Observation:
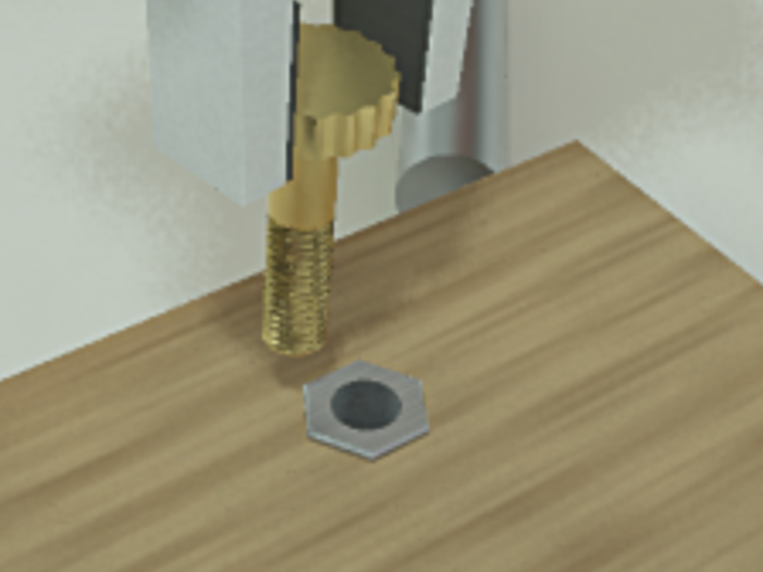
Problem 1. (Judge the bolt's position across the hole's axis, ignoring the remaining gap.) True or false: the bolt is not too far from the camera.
False

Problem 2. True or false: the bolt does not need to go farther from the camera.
True

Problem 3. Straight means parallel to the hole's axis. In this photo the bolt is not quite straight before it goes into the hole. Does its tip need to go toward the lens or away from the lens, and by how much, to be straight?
Away from the lens, 2°

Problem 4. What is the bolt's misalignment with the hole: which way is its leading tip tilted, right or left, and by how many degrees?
Left, 2 degrees

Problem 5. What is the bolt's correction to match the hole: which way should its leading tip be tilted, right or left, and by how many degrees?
Right, 2 degrees

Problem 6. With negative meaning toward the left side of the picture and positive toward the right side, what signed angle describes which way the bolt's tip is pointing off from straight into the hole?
-2°

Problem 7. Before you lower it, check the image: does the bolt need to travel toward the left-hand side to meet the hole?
No
